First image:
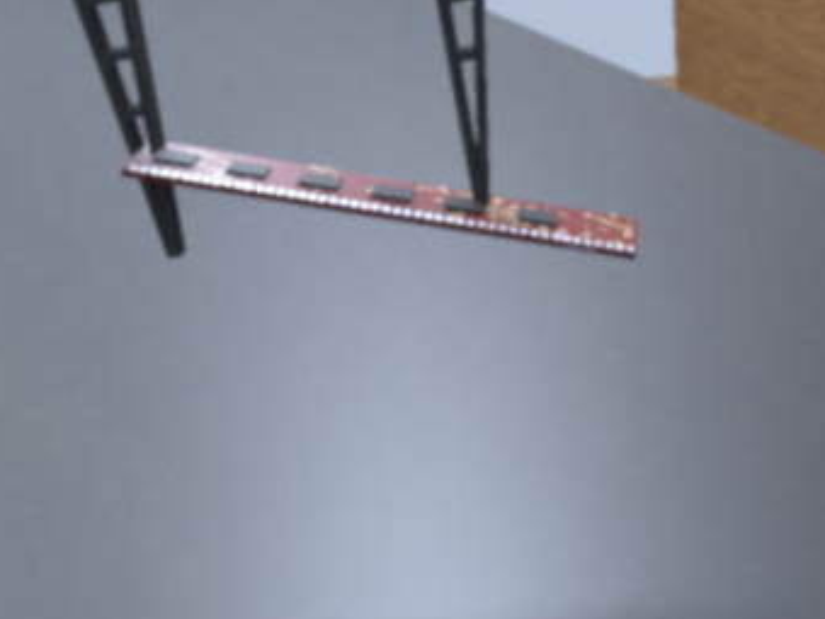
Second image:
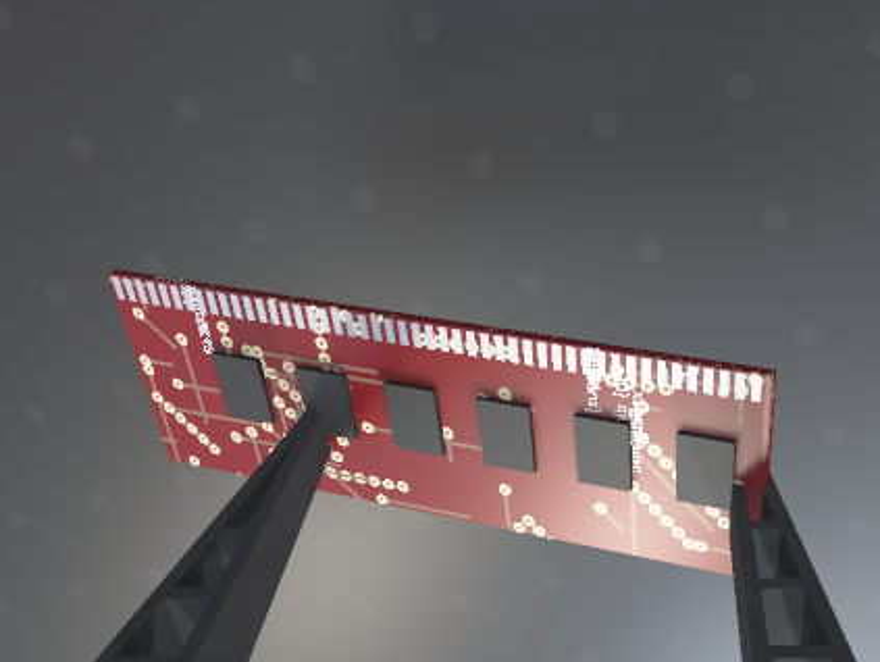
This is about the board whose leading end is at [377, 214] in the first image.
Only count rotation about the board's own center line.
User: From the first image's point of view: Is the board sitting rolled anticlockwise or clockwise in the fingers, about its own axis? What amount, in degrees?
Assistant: clockwise, 18.9°

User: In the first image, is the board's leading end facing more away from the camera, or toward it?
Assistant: toward

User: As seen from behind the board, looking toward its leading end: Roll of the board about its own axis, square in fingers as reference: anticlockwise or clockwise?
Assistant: anticlockwise
